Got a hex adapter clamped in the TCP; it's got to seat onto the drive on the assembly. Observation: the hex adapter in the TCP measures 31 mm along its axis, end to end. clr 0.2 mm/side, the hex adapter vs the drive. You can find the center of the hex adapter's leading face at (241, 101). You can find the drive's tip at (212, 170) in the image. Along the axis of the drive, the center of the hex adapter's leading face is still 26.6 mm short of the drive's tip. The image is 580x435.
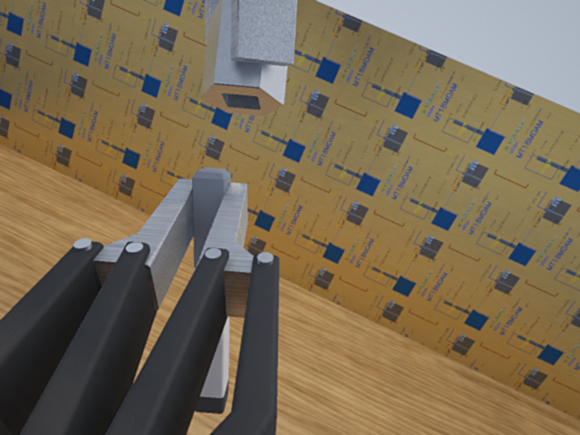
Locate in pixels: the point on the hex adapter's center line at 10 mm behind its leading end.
(244, 75)

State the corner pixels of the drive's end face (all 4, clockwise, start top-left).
(195, 171), (202, 166), (227, 168), (222, 173)

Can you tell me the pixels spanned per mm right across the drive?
2.6

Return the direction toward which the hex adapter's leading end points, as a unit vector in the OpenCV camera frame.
[-0.09, 0.99, -0.07]

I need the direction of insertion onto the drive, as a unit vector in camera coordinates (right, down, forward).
[-0.07, 0.94, 0.32]

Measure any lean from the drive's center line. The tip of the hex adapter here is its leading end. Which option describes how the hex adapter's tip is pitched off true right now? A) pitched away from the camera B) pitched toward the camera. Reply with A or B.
B

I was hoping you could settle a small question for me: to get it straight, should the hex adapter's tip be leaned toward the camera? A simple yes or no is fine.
No

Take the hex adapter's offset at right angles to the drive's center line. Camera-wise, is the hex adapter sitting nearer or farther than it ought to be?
nearer

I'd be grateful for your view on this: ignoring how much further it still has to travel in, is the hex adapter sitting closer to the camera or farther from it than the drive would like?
closer
